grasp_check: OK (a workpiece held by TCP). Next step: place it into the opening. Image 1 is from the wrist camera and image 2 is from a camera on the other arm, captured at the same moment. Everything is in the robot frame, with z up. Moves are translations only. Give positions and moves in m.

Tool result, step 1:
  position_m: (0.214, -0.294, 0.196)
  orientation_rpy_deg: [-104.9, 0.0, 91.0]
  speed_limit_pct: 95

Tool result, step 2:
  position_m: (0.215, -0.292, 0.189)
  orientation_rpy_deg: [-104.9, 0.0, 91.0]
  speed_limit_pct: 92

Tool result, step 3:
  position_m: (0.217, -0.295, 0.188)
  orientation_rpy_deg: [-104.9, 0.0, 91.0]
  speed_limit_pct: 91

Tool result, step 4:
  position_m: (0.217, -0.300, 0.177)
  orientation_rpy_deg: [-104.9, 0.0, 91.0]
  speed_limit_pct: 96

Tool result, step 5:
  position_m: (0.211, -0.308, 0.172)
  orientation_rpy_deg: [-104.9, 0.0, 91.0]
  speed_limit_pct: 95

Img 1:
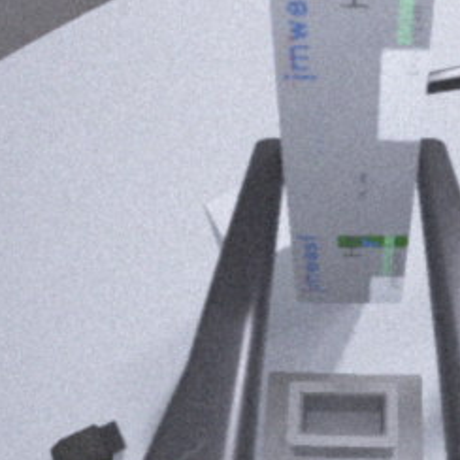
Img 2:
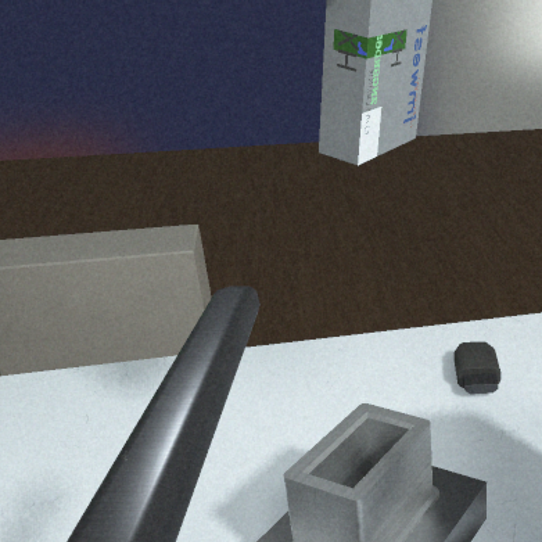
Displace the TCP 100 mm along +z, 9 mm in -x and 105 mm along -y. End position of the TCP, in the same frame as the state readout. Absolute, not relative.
(0.202, -0.413, 0.272)
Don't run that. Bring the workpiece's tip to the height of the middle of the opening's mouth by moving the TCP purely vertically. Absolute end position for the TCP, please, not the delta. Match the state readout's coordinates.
(0.211, -0.308, 0.084)
